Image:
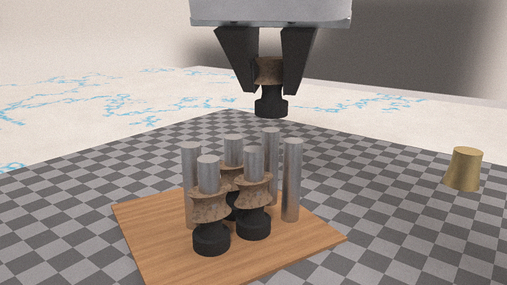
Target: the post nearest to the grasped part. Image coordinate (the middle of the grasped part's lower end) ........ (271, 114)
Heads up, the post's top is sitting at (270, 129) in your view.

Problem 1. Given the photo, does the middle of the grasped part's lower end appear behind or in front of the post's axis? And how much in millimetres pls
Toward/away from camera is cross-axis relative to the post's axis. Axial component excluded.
Unclear from this view: probably between 4.0 mm in front and 6.0 mm behind. A closer look or another angle would help.
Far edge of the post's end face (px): (270, 127)
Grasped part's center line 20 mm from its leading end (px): (271, 86)
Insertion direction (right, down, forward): [-0.01, 0.94, 0.34]
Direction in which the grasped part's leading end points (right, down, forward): [-0.01, 0.94, 0.34]
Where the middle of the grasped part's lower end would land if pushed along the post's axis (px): (270, 129)
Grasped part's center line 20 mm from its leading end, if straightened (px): (271, 86)
